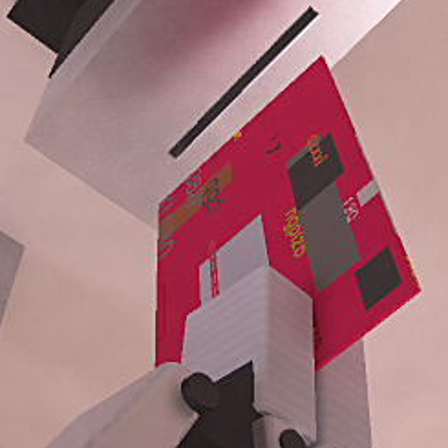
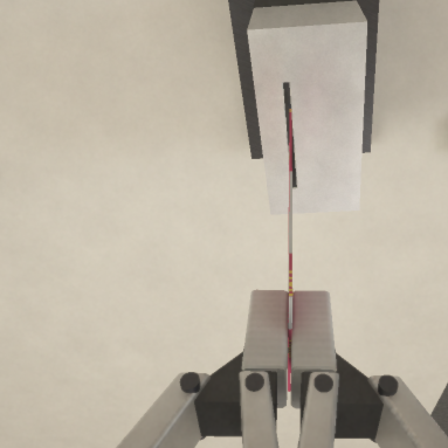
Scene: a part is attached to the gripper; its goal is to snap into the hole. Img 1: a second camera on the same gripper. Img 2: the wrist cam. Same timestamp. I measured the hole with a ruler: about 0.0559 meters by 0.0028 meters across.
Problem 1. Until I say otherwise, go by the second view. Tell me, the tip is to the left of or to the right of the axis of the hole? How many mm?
Left, 0.1 mm
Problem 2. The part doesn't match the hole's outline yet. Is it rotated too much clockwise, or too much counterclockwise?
It's rotated too much clockwise.
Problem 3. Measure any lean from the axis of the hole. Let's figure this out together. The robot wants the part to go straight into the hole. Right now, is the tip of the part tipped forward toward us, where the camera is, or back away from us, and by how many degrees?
Forward toward us, 5 degrees.
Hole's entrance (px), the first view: (239, 87)
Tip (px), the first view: (238, 133)
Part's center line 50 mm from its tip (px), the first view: (256, 257)
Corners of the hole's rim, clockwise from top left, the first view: (310, 8), (318, 15), (176, 159), (167, 153)
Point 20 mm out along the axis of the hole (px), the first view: (239, 127)
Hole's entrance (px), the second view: (290, 140)
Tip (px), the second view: (290, 163)
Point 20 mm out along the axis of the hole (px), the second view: (290, 162)
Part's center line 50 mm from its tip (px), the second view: (289, 253)
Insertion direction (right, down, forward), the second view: [0.00, -0.62, 0.79]
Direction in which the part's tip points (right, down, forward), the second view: [0.00, -0.69, 0.73]
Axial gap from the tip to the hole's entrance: 21.8 mm
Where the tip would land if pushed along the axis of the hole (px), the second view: (290, 138)
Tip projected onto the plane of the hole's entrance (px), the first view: (238, 89)
